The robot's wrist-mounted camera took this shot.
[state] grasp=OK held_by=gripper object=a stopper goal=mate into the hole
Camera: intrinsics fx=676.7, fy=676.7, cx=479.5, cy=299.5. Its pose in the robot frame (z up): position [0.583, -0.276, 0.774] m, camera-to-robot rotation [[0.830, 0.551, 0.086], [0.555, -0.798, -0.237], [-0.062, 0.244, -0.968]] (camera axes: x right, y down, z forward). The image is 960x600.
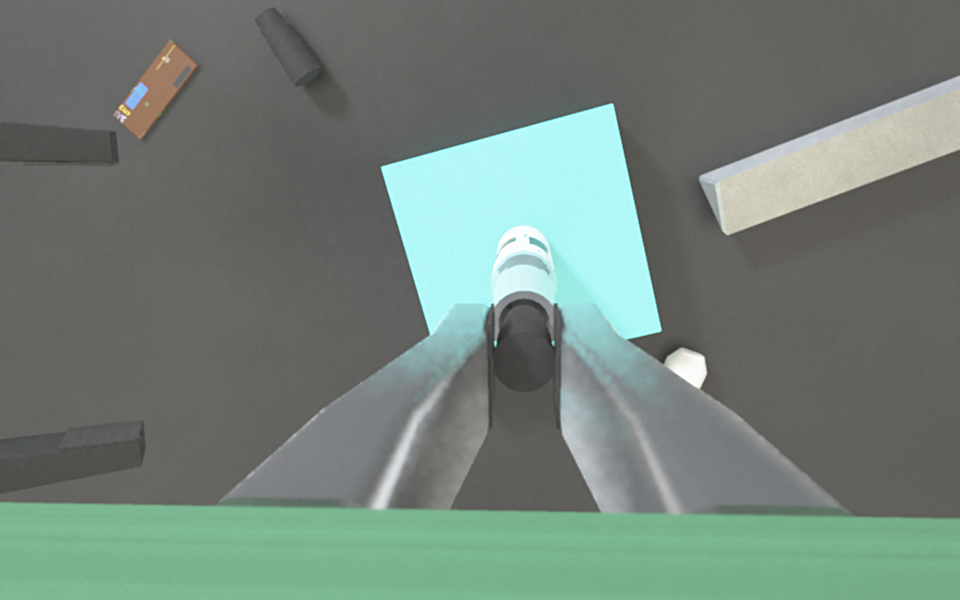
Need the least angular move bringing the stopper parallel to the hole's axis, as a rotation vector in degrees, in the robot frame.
[0, 0, 0]
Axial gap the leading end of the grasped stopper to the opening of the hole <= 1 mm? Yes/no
Yes
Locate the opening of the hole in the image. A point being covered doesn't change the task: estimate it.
(524, 323)
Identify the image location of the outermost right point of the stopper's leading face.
(543, 323)
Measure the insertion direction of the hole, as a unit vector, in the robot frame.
[0.00, 0.00, -1.00]
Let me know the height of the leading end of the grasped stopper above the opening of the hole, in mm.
0
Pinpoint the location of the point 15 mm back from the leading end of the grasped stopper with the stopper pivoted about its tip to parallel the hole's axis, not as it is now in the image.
(524, 342)
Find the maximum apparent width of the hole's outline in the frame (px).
52
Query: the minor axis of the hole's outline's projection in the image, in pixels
49
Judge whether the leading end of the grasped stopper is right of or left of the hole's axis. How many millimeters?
0 mm
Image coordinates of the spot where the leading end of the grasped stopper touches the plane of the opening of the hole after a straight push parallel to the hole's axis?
(524, 323)
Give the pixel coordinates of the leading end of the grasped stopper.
(524, 323)
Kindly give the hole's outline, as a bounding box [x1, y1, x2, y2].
[498, 298, 549, 348]
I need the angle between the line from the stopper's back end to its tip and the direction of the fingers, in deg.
0.0
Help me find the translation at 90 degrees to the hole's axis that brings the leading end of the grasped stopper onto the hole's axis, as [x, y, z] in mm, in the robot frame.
[0.0, 0.0, 0.0]
